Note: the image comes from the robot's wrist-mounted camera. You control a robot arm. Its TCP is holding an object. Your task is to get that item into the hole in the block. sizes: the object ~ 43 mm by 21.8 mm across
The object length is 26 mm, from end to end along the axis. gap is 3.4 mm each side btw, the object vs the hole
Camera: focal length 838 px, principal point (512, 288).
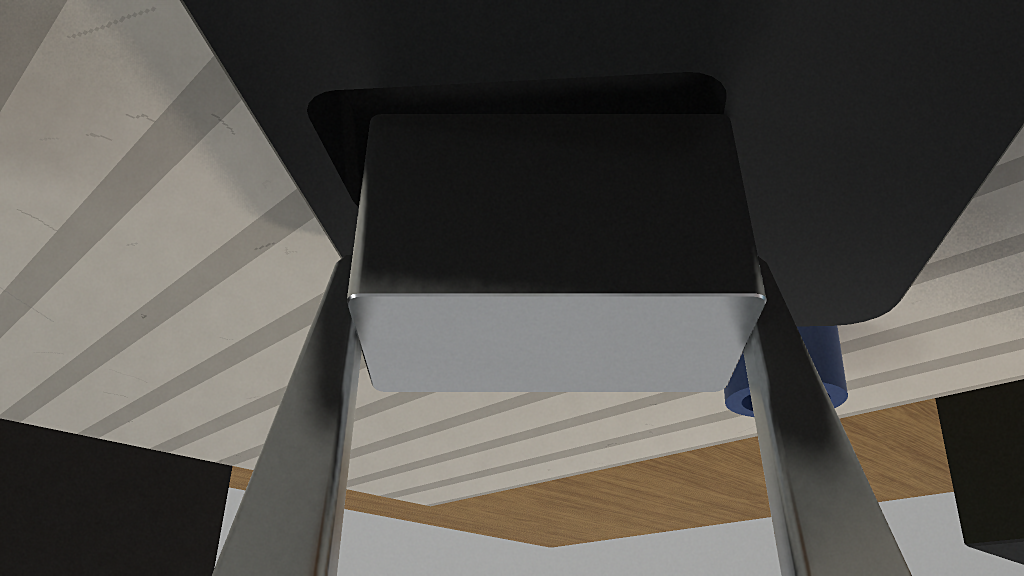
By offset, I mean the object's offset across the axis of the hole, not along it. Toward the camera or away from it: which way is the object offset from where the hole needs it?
Away
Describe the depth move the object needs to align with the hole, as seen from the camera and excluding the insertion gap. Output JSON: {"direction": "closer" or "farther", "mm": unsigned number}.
{"direction": "closer", "mm": 1}
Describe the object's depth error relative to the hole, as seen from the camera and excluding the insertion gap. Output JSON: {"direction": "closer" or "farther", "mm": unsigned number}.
{"direction": "farther", "mm": 1}
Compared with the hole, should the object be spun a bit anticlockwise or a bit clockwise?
anticlockwise
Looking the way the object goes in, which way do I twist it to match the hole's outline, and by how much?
Counterclockwise, 6°
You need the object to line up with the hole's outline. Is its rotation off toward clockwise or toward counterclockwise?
It's off toward clockwise.
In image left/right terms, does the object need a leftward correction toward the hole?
Yes
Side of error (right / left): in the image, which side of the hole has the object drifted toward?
Right
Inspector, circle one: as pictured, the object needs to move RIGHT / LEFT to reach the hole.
Left
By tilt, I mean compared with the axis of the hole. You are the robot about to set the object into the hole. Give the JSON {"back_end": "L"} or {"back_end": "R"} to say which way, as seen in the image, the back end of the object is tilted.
{"back_end": "R"}
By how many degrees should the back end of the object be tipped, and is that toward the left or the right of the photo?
2°, toward the left.
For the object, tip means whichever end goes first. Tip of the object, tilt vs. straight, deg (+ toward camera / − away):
-8°
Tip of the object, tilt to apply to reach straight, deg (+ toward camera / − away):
8°
